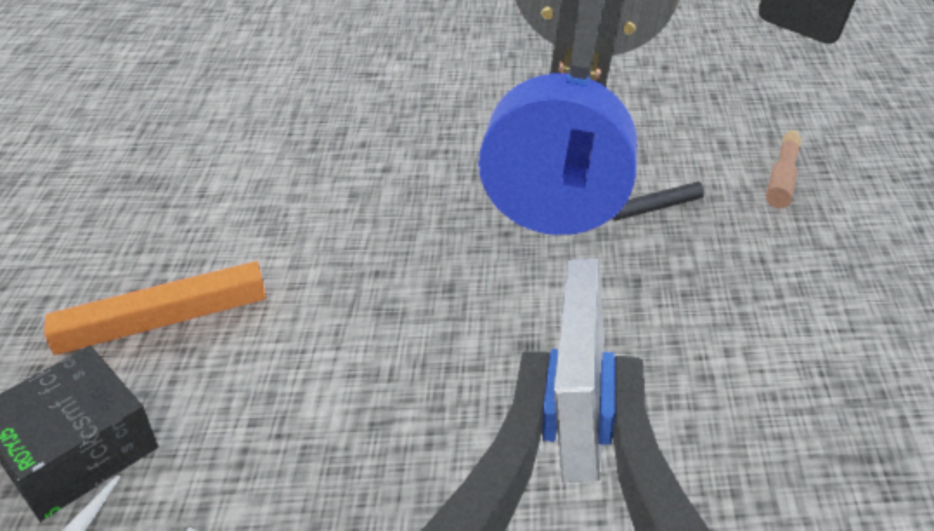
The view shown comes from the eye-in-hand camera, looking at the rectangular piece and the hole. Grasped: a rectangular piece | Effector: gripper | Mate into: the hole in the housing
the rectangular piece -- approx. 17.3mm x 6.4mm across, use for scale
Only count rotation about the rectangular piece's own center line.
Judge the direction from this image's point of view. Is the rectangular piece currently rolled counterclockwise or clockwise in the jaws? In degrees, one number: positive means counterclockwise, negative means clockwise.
6.8
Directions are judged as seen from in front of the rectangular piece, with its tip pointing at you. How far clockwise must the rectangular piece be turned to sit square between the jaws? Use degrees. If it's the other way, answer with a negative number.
-6.8
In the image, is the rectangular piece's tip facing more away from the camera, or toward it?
Away
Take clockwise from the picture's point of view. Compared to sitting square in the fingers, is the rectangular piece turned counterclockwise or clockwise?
Counterclockwise
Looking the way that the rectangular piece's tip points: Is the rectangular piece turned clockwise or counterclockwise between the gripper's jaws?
Counterclockwise
